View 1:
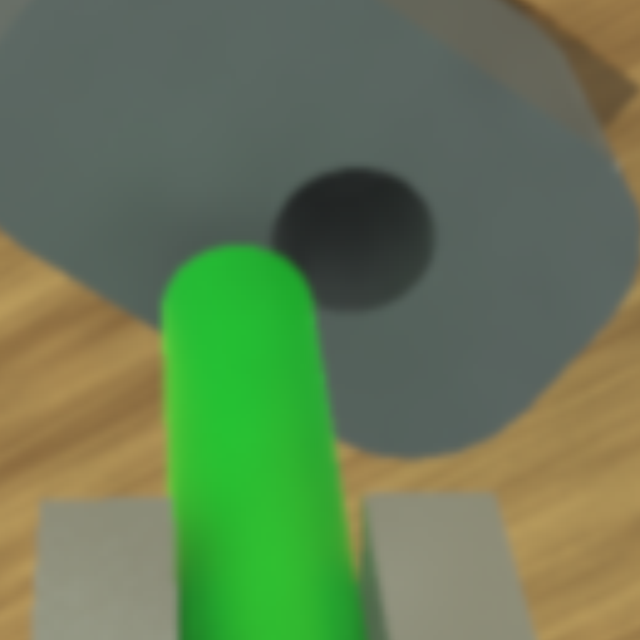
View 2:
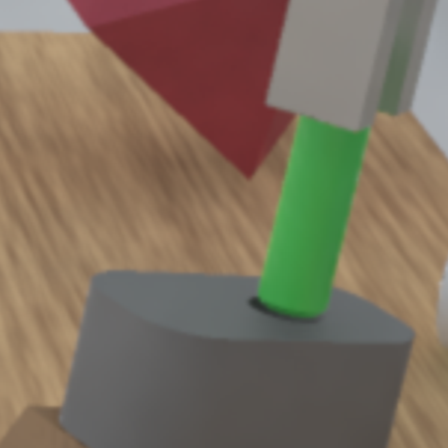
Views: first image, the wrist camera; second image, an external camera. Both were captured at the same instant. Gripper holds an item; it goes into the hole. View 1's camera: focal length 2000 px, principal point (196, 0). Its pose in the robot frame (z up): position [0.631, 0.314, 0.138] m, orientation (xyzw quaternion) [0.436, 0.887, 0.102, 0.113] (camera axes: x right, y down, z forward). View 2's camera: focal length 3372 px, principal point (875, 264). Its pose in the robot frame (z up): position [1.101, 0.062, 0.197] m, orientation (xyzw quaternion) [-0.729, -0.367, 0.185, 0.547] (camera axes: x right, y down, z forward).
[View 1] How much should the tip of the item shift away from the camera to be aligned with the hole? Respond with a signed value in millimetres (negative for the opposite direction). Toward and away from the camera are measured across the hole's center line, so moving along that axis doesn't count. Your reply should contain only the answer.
-2

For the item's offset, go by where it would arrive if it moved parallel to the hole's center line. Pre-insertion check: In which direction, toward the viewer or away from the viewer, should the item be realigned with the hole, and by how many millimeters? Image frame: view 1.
Toward the viewer, 2 mm
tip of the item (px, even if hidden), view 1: (236, 303)
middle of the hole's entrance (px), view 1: (353, 241)
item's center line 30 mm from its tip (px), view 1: (262, 563)
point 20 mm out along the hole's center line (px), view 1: (386, 391)
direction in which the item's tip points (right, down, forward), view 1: [-0.03, -0.38, 0.92]
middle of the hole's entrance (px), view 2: (286, 309)
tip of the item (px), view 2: (290, 307)
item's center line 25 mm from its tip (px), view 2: (327, 156)
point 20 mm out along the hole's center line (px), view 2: (314, 190)
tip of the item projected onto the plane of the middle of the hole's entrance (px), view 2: (286, 326)
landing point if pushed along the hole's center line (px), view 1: (234, 281)
